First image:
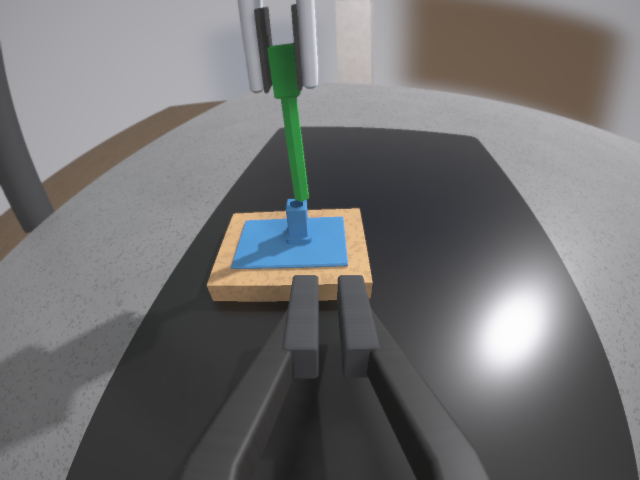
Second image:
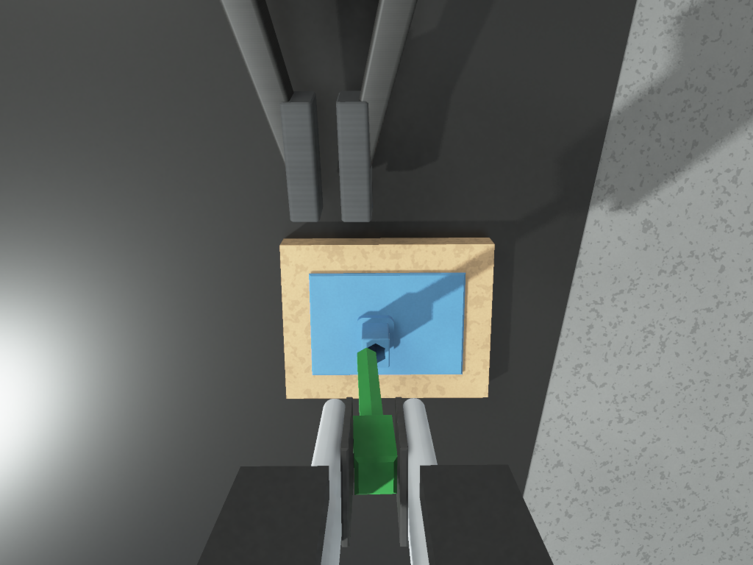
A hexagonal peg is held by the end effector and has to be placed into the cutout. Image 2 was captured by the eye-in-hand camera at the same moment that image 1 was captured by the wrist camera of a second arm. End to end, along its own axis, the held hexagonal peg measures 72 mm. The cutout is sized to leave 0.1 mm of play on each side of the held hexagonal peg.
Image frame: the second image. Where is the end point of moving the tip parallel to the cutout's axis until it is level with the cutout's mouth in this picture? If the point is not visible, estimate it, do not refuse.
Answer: [366, 353]
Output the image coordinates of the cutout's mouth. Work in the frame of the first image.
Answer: [296, 203]
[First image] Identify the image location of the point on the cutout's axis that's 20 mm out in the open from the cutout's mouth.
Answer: [292, 167]
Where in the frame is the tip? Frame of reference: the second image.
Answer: [366, 357]
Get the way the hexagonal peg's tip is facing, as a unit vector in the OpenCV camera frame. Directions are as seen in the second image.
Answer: [-0.04, -0.29, 0.96]
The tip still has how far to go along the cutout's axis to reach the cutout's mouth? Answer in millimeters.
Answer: 3 mm
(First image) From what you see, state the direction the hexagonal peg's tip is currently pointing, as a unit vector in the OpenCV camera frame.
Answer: [0.09, 0.79, 0.61]
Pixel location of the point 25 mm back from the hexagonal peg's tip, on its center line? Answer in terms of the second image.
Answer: [369, 389]
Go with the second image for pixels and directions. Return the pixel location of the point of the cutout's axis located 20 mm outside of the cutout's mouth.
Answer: [375, 377]
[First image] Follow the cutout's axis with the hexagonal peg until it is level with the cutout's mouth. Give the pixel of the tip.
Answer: [302, 203]
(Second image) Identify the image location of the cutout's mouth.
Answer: [375, 353]
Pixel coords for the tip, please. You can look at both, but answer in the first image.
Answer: [302, 198]
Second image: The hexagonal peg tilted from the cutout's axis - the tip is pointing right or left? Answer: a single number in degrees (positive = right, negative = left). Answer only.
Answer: -2
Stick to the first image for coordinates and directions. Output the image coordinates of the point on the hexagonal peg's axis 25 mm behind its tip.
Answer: [295, 150]
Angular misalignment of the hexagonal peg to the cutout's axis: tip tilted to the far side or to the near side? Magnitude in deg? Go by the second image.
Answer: 1° to the near side
